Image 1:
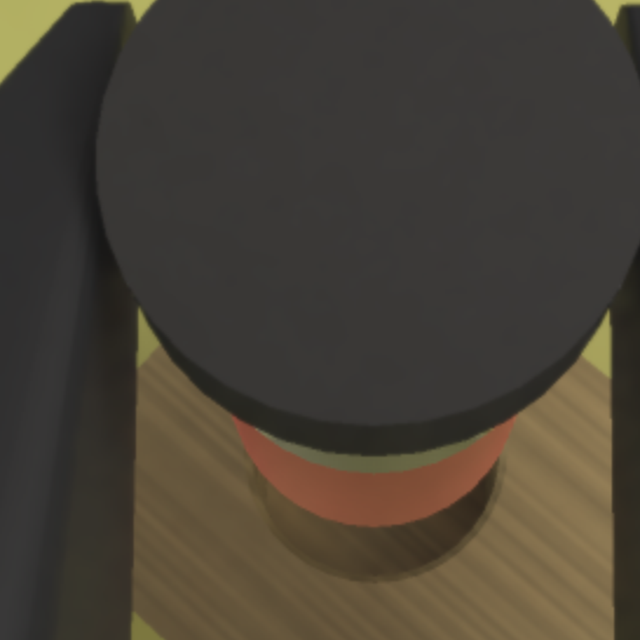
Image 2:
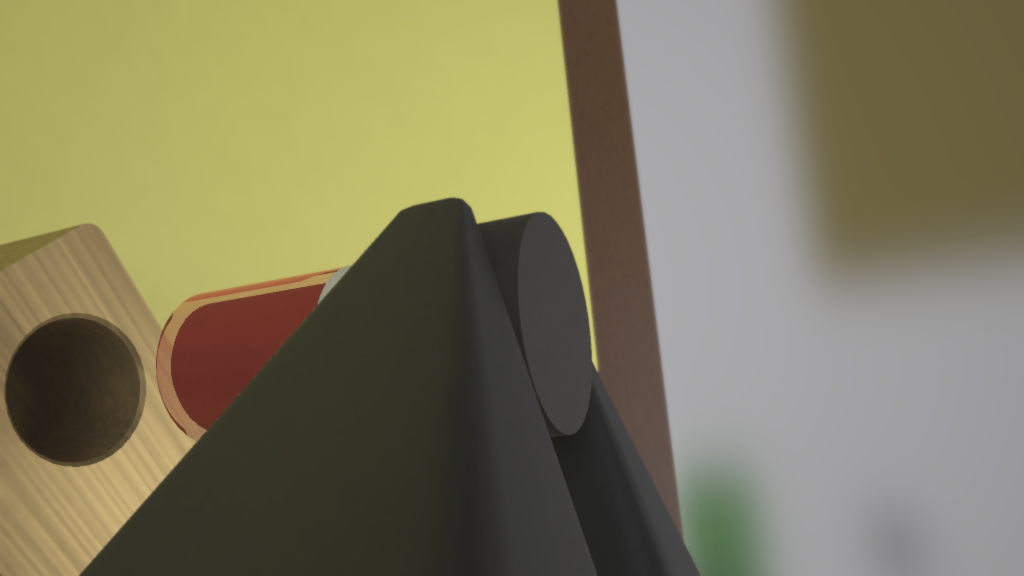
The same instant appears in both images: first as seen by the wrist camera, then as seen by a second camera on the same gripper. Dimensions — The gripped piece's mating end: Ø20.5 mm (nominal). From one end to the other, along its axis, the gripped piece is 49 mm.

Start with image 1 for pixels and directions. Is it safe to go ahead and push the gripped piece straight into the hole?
Yes. It's lined up and straight, so slide it straight in.
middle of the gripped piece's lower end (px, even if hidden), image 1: (375, 381)
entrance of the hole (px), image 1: (375, 446)
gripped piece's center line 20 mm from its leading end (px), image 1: (375, 310)
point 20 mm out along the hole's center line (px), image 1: (375, 398)
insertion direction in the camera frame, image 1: [-0.03, 0.36, 0.93]
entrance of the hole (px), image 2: (82, 388)
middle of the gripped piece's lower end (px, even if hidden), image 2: (213, 368)
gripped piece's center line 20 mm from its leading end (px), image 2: (338, 351)
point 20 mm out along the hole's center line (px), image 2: (186, 374)
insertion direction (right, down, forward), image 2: [-0.92, 0.15, 0.36]
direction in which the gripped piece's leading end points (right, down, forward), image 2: [-0.92, 0.14, 0.35]
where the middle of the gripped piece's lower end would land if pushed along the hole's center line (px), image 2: (82, 386)
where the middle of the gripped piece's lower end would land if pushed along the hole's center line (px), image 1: (375, 443)
